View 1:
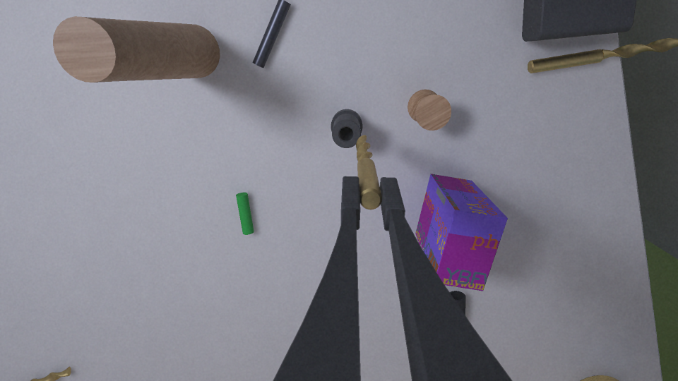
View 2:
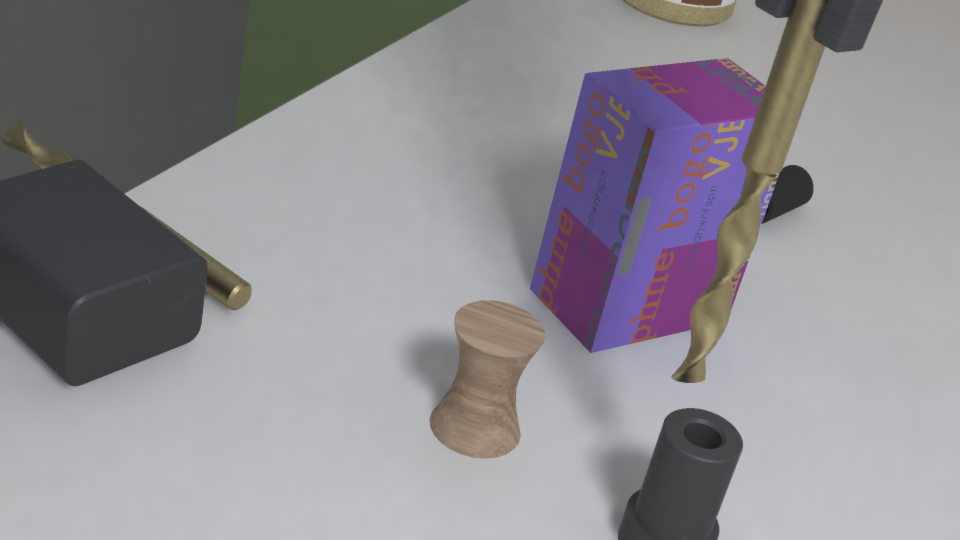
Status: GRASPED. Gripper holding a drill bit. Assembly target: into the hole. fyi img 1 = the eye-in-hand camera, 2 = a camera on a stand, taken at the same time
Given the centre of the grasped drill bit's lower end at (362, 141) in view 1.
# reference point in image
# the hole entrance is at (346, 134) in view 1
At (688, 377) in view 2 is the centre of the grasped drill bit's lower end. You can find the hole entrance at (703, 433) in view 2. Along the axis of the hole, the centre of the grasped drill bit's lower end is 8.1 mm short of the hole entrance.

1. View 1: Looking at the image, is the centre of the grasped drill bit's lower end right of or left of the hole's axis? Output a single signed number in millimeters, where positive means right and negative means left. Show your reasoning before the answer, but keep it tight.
Leading end at (362, 141), hole at (346, 134)
Gap along the axis ≈ 8.1 mm
Pushed straight in, it lands at (362, 138)
Its miss has a component of 15.8 px right
Scale that way ≈ 1.51 px/mm
Offset = 15.8 / 1.51 = 10.5 mm
So: +10.5
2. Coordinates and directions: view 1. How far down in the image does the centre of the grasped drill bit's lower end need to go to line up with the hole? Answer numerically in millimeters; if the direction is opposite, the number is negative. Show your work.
Leading end at (362, 141), hole at (346, 134)
Gap along the axis ≈ 8.1 mm
Pushed straight in, it lands at (362, 138)
Its miss has a component of 4.2 px down in the image
Scale that way ≈ 1.49 px/mm
Offset = 4.2 / 1.49 = 2.8 mm
So: -2.8
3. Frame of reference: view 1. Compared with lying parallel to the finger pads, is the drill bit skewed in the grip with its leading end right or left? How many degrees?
0 degrees
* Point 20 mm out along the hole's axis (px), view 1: (346, 140)
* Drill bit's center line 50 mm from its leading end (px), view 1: (365, 161)
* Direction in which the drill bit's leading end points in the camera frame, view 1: [0.03, -0.34, 0.94]
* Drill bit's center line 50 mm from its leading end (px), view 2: (749, 198)
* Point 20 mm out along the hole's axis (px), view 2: (727, 366)
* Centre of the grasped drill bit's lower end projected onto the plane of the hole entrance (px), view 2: (679, 404)
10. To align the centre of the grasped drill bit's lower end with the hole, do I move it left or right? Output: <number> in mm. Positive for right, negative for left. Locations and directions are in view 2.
+7.6
